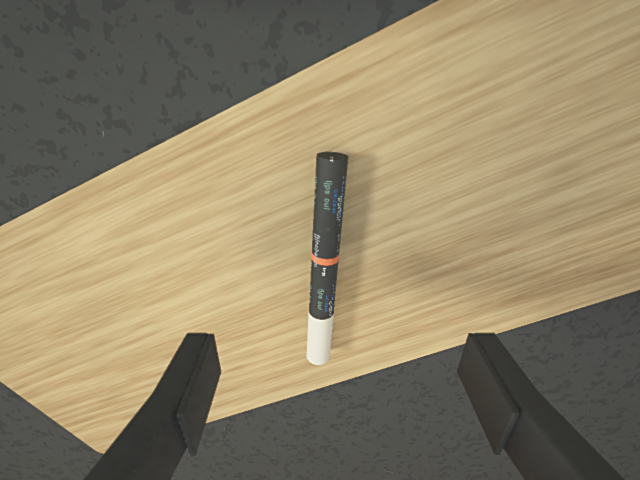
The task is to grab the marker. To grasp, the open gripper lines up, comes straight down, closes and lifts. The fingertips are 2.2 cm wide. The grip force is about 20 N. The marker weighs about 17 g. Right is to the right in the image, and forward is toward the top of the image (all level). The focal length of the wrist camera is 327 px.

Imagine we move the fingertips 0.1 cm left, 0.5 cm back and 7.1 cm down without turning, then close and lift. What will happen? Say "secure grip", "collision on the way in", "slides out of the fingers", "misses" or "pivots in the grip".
secure grip

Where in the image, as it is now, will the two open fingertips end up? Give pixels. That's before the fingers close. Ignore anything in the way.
(249, 266) and (412, 267)

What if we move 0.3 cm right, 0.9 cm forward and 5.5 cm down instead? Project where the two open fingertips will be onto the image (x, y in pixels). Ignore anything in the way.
(248, 261) and (431, 262)

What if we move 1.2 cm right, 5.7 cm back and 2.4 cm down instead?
(267, 392) and (445, 392)
